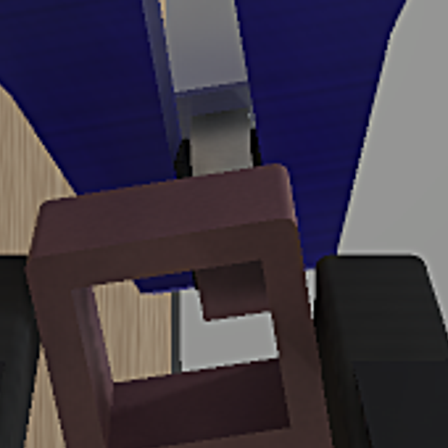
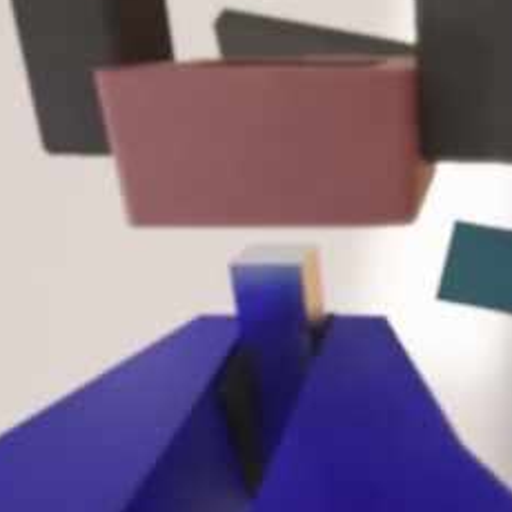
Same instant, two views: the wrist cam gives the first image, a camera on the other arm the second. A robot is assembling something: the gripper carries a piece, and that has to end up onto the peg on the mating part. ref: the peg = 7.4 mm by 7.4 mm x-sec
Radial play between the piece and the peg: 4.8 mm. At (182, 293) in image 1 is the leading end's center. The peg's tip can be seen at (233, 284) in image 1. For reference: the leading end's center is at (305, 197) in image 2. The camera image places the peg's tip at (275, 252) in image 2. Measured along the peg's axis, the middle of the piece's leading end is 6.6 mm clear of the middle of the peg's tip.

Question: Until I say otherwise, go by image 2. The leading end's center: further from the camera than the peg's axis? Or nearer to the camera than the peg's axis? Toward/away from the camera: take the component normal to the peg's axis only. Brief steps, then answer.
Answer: Image 2: leading end at (305, 197), peg at (275, 252)
Image 1: leading end at (182, 293), peg at (233, 284)
Let g be the gap along the axis, d the offset away from image 2's camera, and s the offset to the right in image 2
s ≈ 3.6 mm
In image 2 it looks 5.1 mm out along the axis: 0.96 g + 0.27 d - 0.01 s = 5.1
In image 1 it looks 0.6 mm out along the axis: 0.47 g + 0.82 d + 0.34 s = 0.6
Solving: g = 6.6 mm, d = -4.6 mm
Final answer: nearer
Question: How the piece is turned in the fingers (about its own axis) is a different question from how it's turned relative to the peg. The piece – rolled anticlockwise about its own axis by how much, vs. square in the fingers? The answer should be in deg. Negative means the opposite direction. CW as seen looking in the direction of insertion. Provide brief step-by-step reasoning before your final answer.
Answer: Across its leading end, its midline runs from (181, 197) to (430, 196)
Square in the fingers, that would run from (191, 192) to (426, 201)
So it's rolled about 10° anticlockwise
Final answer: 10
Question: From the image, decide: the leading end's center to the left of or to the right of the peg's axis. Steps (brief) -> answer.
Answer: Leading end at (305, 197), peg at (275, 252)
Gap along the axis ≈ 6.6 mm
Pushed straight on, it lands at (312, 262)
Its miss has a component of 35.9 px to the right
Scale that way ≈ 10.06 px/mm
Offset = 35.9 / 10.06 = 3.6 mm
Final answer: right
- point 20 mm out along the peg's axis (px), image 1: (240, 391)
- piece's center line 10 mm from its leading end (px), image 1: (182, 346)
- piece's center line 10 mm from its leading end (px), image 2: (293, 88)
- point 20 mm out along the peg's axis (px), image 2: (249, 47)
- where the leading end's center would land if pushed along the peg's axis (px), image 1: (183, 262)
